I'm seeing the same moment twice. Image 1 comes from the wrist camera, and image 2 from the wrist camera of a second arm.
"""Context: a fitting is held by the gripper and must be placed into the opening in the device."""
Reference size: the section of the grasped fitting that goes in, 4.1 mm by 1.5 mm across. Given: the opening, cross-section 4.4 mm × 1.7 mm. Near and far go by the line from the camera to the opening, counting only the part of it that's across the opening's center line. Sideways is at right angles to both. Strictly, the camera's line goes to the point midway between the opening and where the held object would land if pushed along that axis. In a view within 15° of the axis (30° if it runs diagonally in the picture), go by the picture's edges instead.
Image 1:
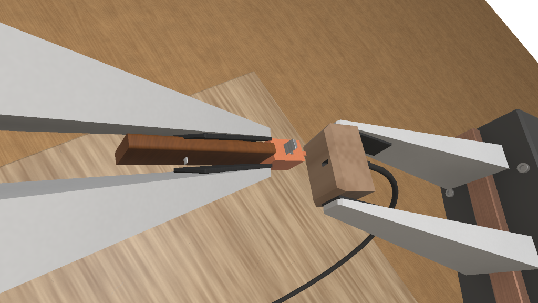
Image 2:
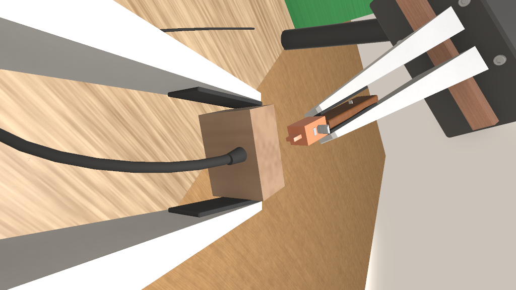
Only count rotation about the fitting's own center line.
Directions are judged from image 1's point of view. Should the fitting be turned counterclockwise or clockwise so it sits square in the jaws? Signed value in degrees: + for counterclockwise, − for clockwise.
-22
